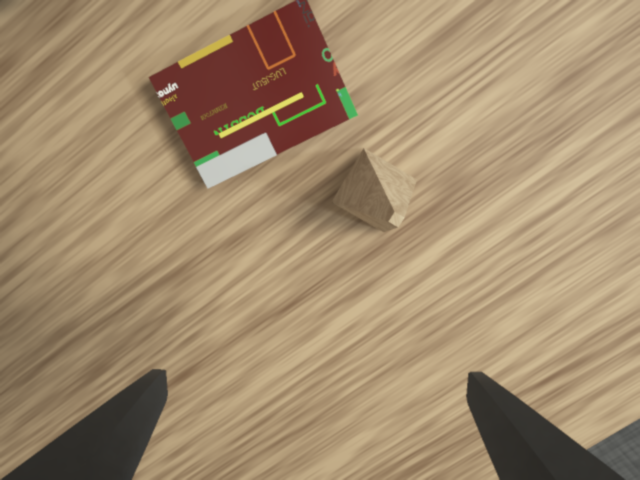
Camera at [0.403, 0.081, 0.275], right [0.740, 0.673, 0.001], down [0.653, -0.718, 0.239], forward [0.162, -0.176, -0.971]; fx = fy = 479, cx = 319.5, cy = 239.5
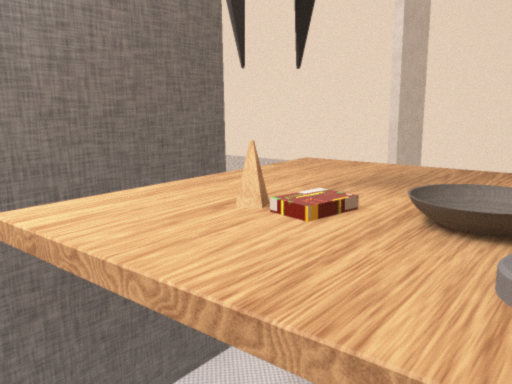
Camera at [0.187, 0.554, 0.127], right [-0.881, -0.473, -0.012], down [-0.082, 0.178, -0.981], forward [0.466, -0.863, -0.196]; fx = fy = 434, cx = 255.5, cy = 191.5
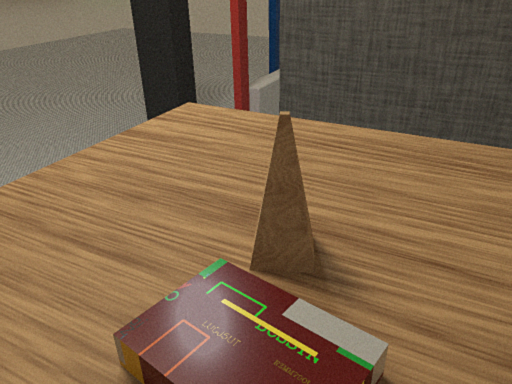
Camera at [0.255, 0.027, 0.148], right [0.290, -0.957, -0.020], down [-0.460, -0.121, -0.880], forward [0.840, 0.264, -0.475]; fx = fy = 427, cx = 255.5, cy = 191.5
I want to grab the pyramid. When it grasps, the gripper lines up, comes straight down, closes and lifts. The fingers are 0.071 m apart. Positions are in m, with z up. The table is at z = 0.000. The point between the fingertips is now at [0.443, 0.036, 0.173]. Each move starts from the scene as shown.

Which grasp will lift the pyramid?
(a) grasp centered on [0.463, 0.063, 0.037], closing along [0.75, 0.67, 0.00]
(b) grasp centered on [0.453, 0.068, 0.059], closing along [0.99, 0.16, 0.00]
(b)

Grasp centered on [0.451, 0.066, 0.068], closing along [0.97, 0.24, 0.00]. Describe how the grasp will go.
It's held firmly, and lifts cleanly.

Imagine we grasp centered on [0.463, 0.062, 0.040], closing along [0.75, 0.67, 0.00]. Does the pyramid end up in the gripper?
No.

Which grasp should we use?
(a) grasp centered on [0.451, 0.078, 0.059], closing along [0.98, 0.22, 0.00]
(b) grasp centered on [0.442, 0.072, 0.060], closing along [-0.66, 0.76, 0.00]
(a)
